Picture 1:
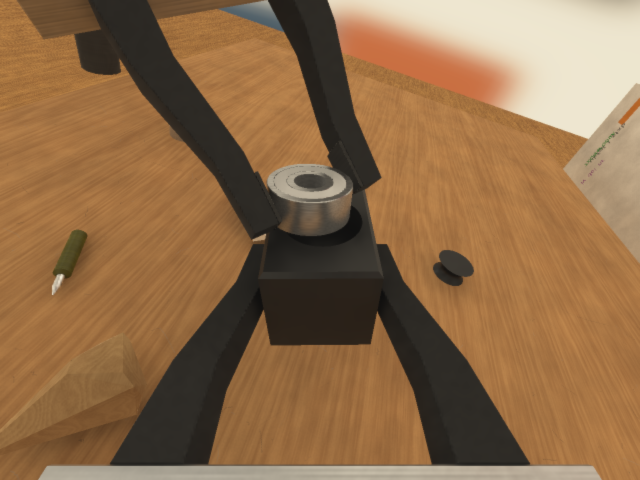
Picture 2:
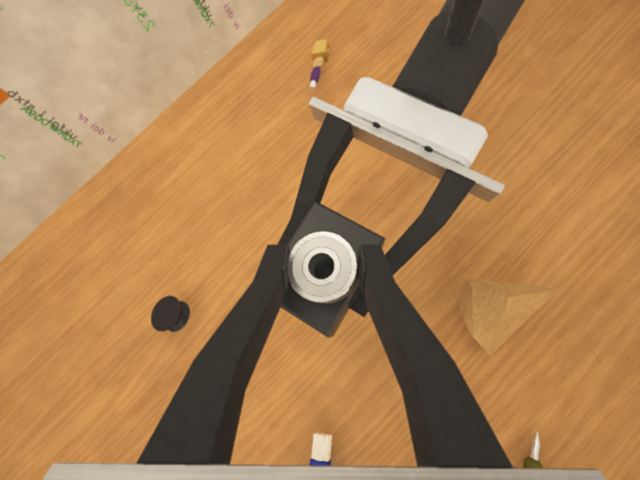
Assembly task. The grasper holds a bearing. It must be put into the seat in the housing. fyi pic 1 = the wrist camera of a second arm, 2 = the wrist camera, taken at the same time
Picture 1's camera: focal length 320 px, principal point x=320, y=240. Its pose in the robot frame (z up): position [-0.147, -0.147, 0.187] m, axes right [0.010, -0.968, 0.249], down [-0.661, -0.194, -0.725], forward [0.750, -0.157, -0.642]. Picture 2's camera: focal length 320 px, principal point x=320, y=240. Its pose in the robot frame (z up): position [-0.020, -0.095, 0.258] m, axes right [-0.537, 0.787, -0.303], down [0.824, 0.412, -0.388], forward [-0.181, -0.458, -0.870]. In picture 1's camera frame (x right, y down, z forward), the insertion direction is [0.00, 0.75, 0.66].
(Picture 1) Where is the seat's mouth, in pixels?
x=322, y=219
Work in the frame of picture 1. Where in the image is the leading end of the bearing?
x=309, y=212
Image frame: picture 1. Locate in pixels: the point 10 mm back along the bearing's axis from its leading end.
x=309, y=190
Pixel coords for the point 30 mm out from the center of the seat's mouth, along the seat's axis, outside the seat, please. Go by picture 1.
x=322, y=154
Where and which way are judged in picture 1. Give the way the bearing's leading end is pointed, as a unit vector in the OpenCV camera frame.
[-0.05, 0.80, 0.59]
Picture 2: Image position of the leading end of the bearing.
x=326, y=270
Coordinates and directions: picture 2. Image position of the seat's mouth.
x=317, y=266
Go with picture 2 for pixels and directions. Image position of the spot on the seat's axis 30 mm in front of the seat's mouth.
x=310, y=253
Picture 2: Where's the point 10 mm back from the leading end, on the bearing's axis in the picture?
x=322, y=267
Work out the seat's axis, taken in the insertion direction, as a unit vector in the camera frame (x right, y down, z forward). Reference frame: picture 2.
[0.10, 0.27, 0.96]
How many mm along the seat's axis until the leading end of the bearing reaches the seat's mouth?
4.0 mm
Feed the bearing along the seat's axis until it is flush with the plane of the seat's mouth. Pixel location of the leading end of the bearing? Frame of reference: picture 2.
x=326, y=271
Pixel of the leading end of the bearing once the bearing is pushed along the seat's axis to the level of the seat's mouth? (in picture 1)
x=309, y=219
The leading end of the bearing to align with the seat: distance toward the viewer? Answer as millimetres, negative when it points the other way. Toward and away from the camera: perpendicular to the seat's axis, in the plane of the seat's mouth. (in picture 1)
-0.1
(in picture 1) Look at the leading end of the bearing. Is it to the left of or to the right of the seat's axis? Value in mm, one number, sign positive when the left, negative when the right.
5.5
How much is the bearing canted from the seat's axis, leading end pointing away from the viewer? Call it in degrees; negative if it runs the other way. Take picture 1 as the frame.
-5
